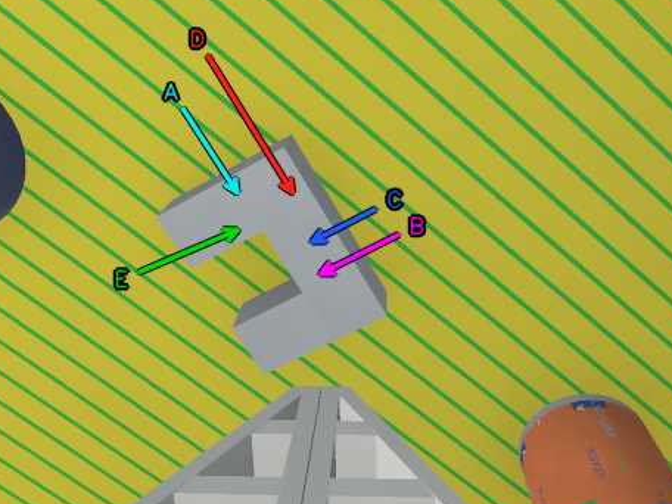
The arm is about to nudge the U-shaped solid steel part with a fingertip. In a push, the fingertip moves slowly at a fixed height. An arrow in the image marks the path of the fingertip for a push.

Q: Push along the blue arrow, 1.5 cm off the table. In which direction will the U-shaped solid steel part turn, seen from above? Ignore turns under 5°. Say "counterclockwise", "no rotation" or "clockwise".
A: no rotation

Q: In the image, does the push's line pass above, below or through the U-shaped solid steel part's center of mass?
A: Through it

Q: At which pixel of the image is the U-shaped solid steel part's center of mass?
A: (284, 252)

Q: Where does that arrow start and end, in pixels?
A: From (375, 209) to (312, 241)
